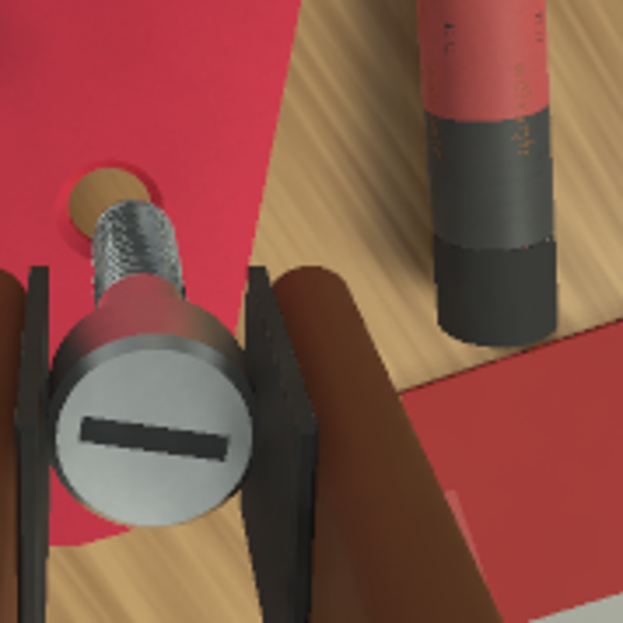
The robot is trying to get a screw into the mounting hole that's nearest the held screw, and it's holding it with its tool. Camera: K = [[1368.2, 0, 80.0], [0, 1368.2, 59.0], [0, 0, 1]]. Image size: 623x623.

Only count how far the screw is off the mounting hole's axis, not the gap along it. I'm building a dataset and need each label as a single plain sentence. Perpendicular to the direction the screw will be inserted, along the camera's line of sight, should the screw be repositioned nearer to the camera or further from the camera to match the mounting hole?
It should be repositioned further from the camera.

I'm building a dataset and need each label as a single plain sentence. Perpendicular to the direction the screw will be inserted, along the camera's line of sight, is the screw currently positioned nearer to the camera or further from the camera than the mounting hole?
It is positioned nearer to the camera.

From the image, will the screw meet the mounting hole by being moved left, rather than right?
Yes

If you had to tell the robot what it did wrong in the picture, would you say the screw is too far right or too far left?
I'd say it's too far right.

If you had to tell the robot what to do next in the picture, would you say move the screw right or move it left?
I'd say move it left.
